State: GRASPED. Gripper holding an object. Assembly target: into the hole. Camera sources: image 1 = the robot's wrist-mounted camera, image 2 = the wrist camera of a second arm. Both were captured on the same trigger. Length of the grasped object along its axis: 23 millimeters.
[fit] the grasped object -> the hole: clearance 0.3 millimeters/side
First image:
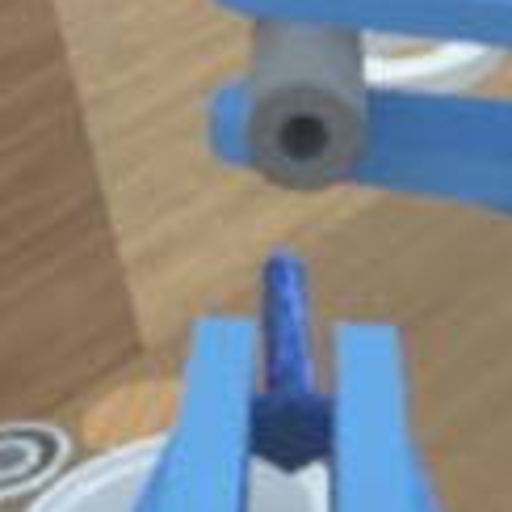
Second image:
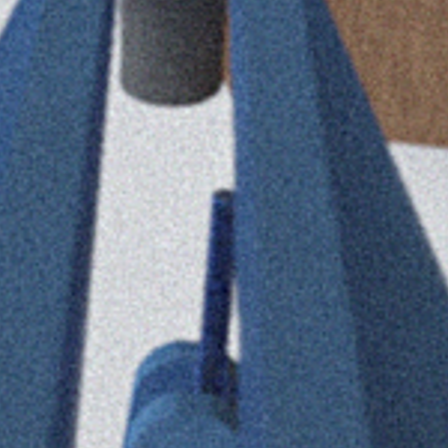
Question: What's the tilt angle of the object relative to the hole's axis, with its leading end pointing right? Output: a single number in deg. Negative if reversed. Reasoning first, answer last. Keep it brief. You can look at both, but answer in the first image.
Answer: Leading end at (282, 271)
20 mm back along its center line: (290, 411)
If it were straight, that would be at (273, 420)
The difference has a component of 16.2 px right
At about 16.35 px/mm, that's 16.2 / 16.35 = 1.0 mm
Its tail end leans asin(1.0 / 20) = 3° that way, so its leading end points left
=> -3
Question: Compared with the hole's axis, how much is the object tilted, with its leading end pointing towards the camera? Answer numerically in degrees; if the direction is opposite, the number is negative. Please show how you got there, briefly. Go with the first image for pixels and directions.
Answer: If it were straight, the object would be seen about 27° from end-on
It's seen about 25° from end-on
Its tail end leans 27 - 25 = 2° closer to the camera, so its leading end points farther from the camera
=> -2
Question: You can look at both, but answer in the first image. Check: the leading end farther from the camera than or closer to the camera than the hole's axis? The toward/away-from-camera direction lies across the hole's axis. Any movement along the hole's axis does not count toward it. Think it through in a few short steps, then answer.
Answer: The first image: leading end at (282, 271), hole at (303, 137)
The second image: leading end at (226, 194), hole at (170, 87)
Let g be the gap along the axis, d the offset away from the first image's camera, and s the offset to the right in the first image
s ≈ -1.0 mm
In the first image it looks 9.1 mm out along the axis: 0.4 g + 0.92 d + 0.01 s = 9.1
In the second image it looks 9.3 mm out along the axis: 0.91 g + 0.42 s = 9.3
Solving: g = 10.7 mm, d = 5.3 mm
=> Farther
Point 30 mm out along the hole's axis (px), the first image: (294, 339)
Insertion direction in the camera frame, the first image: [0.01, -0.55, 0.83]
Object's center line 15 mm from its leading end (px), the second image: (214, 343)
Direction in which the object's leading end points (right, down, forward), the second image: [0.08, -0.95, -0.30]
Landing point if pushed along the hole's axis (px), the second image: (232, 84)
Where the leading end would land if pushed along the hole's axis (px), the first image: (286, 204)
